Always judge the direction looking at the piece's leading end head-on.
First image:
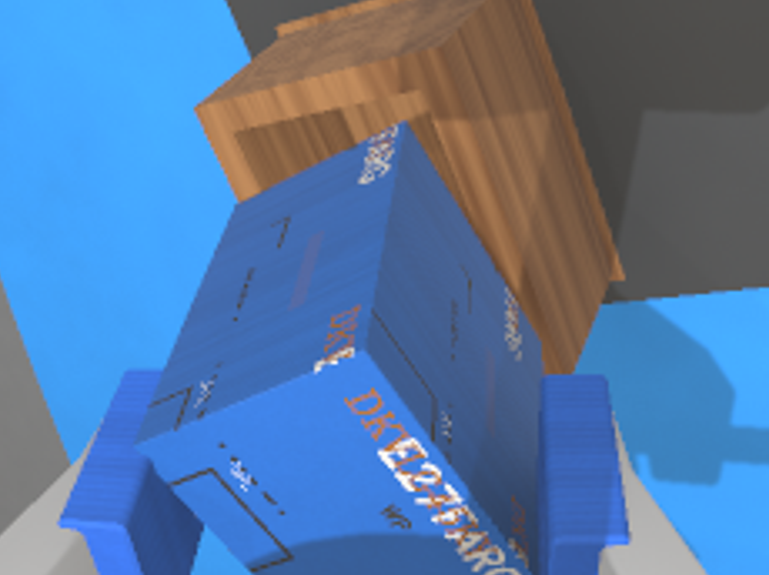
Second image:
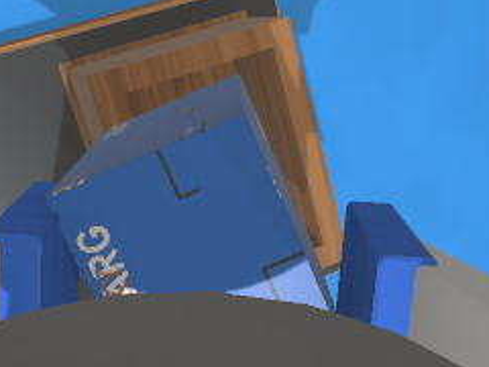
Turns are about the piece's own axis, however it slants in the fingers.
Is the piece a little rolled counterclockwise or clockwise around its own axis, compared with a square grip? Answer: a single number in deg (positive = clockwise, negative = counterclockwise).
27
